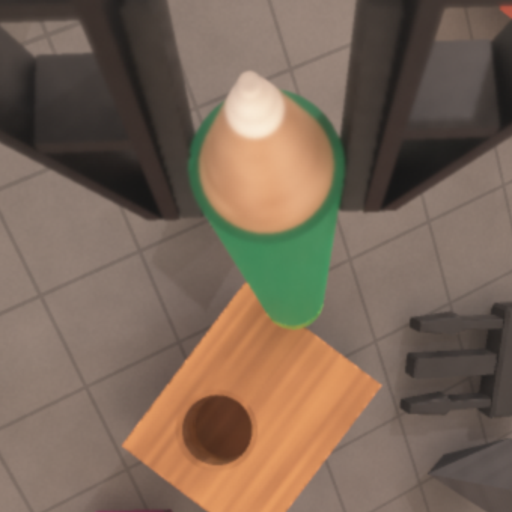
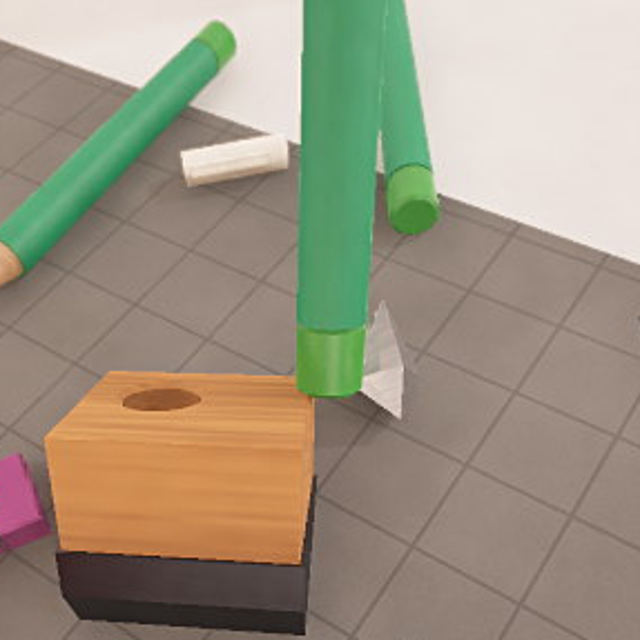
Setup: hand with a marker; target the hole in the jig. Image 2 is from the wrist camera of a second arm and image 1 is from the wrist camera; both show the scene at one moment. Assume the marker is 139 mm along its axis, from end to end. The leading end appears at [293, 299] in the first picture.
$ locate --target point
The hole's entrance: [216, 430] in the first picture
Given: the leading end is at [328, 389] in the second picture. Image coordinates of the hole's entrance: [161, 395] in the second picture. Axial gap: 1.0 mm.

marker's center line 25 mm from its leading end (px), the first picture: [290, 287]
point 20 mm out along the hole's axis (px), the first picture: [204, 435]
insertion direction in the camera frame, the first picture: [0.02, 0.01, 1.00]
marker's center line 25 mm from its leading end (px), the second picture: [333, 260]
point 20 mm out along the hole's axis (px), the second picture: [153, 295]
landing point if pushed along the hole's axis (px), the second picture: [328, 394]
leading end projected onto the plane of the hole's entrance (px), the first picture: [293, 300]

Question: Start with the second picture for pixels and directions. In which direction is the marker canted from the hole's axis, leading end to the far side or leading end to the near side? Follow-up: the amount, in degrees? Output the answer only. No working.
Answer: 0 degrees

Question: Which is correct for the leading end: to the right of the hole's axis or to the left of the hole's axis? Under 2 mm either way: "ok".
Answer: right

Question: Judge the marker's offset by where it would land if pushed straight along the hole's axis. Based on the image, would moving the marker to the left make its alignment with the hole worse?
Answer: No

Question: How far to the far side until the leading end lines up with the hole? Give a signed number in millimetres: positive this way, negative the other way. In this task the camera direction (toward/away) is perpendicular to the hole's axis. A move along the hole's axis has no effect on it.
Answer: +1.2

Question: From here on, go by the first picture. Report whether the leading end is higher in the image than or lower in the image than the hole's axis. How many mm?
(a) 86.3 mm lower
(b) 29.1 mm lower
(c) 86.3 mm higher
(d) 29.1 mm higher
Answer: d

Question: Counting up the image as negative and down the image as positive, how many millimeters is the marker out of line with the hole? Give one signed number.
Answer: -29.1 mm
